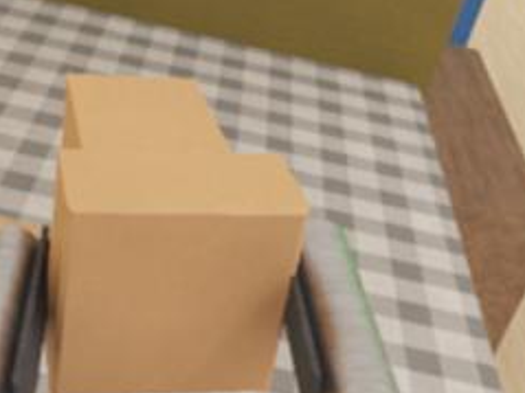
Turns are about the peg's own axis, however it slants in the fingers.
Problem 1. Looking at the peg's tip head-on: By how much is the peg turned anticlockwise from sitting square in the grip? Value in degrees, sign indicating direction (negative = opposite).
8.0

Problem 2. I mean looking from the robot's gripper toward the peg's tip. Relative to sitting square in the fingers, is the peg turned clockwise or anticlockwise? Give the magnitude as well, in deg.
Clockwise, 8.0°

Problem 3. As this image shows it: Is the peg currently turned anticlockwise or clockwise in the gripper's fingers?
Clockwise

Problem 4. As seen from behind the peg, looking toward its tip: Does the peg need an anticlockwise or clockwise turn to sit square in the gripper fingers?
Anticlockwise
